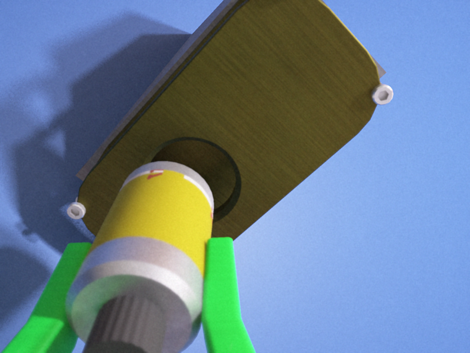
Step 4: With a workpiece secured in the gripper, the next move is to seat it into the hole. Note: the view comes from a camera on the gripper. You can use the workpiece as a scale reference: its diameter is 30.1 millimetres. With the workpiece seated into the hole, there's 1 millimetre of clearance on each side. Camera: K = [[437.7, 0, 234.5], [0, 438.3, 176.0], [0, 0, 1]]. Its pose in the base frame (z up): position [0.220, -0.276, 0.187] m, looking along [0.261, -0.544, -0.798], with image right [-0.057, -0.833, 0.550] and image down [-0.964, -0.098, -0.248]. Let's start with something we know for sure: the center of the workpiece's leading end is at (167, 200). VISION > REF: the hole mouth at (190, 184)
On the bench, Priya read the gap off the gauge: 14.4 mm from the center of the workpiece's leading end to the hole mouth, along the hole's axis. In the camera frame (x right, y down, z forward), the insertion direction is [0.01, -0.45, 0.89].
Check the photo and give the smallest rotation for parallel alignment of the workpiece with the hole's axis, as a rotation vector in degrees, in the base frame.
[0, 0, 0]
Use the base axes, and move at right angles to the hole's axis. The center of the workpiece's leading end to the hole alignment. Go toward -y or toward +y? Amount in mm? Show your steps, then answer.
Move to the right ≈ 6.1 mm, along [-0.26, -0.89, 0.38]
Move further from the camera ≈ -0.3 mm, along [-0.70, -0.09, -0.71]
y: 6.1 × -0.89 + -0.3 × -0.09 = -5.4 mm
=> -y, 5.4 mm
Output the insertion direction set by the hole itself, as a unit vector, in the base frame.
[0.66, -0.45, -0.60]
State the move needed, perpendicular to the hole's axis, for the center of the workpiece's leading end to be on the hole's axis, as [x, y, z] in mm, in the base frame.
[-1.4, -5.4, 2.5]
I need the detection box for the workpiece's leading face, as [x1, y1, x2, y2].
[127, 164, 207, 233]
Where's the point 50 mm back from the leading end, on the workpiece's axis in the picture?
(134, 311)
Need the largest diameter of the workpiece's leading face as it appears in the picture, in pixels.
81 px
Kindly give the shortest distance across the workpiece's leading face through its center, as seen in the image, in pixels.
69 px
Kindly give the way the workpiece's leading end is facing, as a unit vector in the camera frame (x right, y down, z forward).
[0.01, -0.45, 0.89]
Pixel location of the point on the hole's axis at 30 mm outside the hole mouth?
(180, 231)
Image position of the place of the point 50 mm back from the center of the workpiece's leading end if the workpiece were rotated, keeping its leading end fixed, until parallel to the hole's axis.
(134, 311)
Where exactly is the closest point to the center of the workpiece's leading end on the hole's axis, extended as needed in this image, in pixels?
(186, 204)
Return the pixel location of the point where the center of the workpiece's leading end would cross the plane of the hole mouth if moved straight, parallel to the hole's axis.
(173, 180)
